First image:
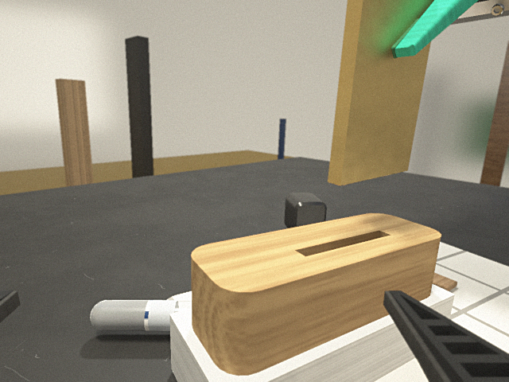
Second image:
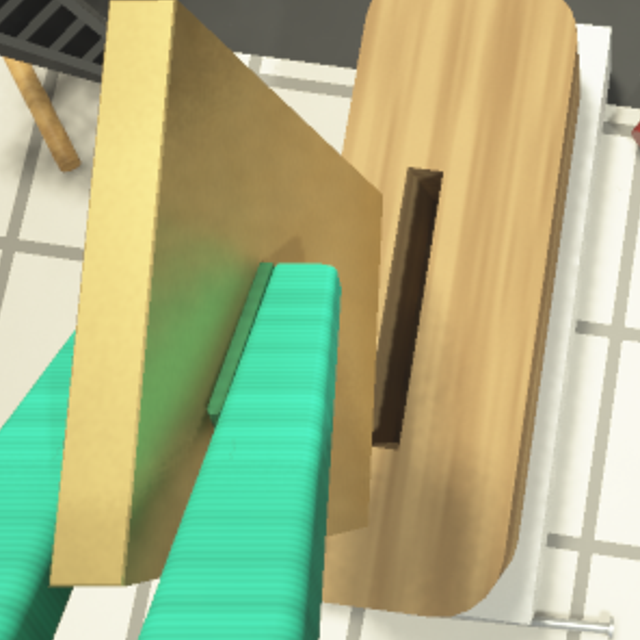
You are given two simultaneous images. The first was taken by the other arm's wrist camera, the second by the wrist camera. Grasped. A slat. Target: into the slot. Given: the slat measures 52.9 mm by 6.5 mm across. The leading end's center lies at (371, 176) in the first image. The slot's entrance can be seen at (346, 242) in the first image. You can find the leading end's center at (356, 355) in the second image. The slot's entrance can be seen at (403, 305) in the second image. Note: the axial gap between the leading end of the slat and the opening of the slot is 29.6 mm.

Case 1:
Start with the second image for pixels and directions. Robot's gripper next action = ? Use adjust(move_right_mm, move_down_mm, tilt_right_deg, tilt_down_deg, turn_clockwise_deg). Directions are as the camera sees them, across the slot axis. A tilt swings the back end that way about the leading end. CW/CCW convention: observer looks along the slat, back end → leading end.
adjust(1.5, -11.4, 3, 2, 7)

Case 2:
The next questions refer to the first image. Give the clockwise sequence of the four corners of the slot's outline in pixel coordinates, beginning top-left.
(294, 250), (379, 230), (391, 235), (305, 256)

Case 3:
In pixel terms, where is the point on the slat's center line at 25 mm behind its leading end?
(379, 119)

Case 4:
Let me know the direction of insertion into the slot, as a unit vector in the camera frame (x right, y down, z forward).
[-0.04, 0.97, 0.24]

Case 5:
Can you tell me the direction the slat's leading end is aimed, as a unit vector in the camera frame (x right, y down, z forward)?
[-0.04, 0.96, 0.29]

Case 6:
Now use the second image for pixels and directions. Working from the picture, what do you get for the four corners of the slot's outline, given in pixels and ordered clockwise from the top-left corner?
(407, 166), (443, 171), (398, 450), (360, 445)

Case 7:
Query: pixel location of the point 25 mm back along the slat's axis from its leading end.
(305, 338)

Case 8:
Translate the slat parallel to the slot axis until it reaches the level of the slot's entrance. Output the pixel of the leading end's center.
(393, 365)

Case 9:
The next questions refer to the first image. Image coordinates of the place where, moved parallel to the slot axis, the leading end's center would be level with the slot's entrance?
(363, 237)

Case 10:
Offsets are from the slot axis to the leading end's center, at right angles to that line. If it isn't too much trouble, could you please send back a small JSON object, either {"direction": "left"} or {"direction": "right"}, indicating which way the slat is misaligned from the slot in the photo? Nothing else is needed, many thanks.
{"direction": "right"}
